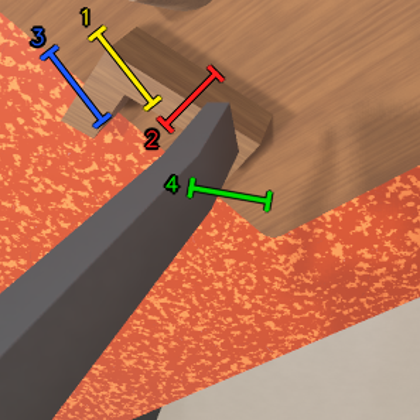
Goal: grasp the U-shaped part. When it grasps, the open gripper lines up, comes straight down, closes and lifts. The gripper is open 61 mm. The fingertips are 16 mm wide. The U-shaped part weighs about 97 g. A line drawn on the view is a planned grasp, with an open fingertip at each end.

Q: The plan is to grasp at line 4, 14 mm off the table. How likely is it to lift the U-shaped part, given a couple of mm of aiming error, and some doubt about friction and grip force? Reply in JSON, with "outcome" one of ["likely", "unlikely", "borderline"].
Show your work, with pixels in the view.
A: Open fingertips: [191, 187] and [268, 201]
Way in: clear.
Between the pads: nothing. They close 4 mm to the side of it.
Answer: {"outcome": "unlikely"}
